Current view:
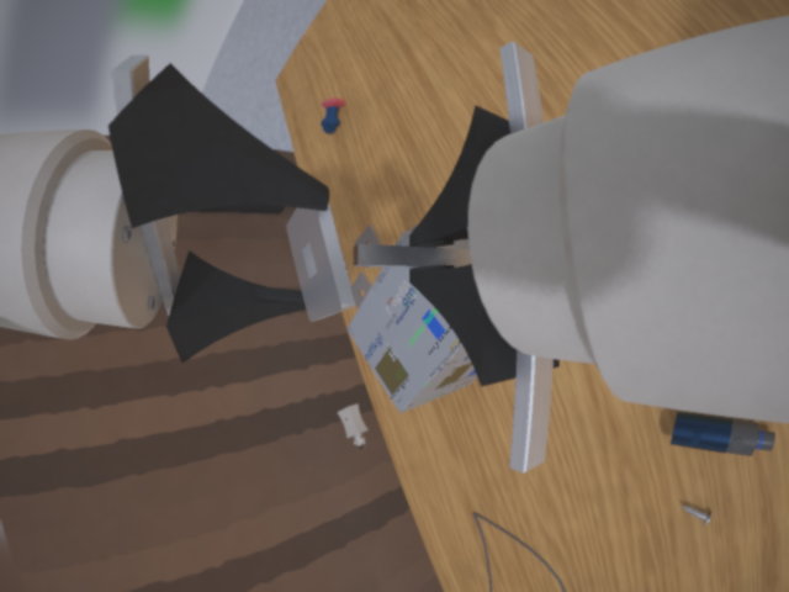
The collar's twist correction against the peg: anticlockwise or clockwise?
The twist correction is clockwise.

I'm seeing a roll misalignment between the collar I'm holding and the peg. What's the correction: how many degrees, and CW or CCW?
8.2° CW

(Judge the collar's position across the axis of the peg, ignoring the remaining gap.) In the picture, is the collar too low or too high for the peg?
It's too low in the picture.

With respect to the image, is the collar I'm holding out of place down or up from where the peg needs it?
down

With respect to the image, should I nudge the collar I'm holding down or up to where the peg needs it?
up

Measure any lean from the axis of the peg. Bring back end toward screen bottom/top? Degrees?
Toward screen top, 11.7°

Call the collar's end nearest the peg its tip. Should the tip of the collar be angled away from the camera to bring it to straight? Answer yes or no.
no

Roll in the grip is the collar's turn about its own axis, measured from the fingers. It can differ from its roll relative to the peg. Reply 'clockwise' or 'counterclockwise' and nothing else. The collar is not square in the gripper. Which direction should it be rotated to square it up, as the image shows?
counterclockwise
